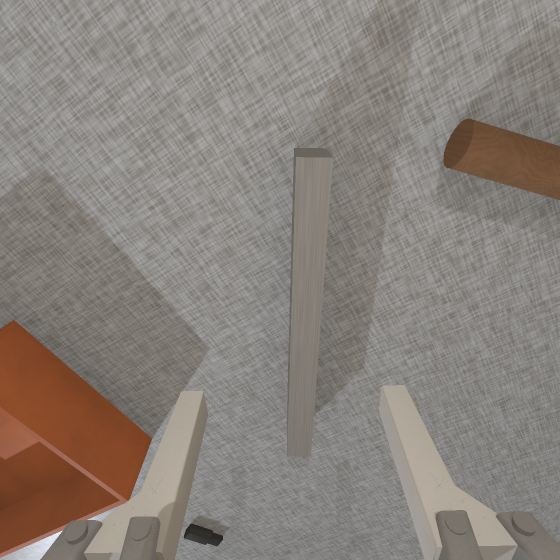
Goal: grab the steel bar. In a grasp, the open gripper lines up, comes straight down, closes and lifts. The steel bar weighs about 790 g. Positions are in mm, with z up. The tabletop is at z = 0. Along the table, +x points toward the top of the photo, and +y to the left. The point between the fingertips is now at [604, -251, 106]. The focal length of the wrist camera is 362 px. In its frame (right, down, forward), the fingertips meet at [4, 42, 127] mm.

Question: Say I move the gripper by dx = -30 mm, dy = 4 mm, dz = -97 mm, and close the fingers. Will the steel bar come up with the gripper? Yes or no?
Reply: Yes
